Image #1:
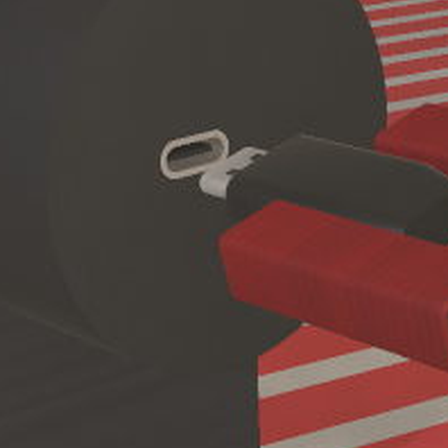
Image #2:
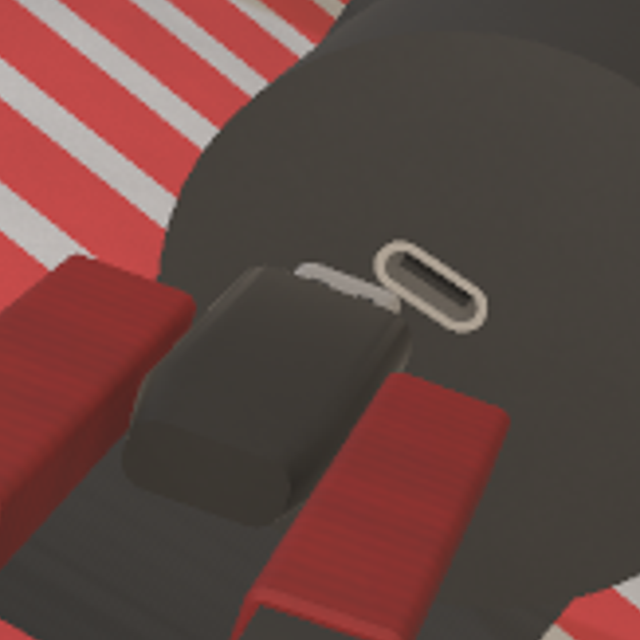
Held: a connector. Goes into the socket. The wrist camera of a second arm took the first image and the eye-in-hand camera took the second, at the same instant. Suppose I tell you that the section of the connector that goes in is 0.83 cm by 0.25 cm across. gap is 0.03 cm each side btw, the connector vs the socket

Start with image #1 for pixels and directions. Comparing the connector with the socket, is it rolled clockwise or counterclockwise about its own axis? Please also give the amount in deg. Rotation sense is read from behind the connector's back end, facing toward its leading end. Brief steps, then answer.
Across its leading end, its midline runs from (223,159) to (229,179)
Matched to the socket, that would run from (226,158) to (226,180)
So it's rolled about 15° counterclockwise
=> Counterclockwise, 15°
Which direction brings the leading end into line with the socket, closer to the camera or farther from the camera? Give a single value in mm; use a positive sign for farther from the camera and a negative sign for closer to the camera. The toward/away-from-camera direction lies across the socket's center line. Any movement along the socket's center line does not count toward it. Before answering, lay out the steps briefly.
Image #1: leading end at (226,169), socket at (195,154)
Image #2: leading end at (349,289), socket at (431,286)
Let g be the gap along the axis, d the offset away from image #1's camera, and s the offset downward in image #1
s ≈ 0.7 mm
In image #1 it looks 3.8 mm out along the axis: 0.67 g + 0.75 d = 3.8
In image #2 it looks -5.1 mm across the axis (right is positive): 0.9 d - 0.43 s = -5.1
Solving: g = 11.6 mm, d = -5.3 mm
=> +5.3
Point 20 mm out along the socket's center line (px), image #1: (313,185)
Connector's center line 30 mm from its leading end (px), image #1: (427,223)
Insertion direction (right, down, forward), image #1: [-0.64, -0.26, 0.72]
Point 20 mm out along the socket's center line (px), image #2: (367,384)
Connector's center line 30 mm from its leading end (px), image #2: (214,463)
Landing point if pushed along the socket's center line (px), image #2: (388,239)
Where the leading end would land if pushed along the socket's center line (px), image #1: (160,151)
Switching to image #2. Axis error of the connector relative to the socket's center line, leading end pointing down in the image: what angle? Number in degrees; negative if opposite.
0
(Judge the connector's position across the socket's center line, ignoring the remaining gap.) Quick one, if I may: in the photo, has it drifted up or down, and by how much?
Up, 4.3 mm
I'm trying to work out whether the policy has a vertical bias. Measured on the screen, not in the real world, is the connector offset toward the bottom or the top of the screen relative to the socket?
Top
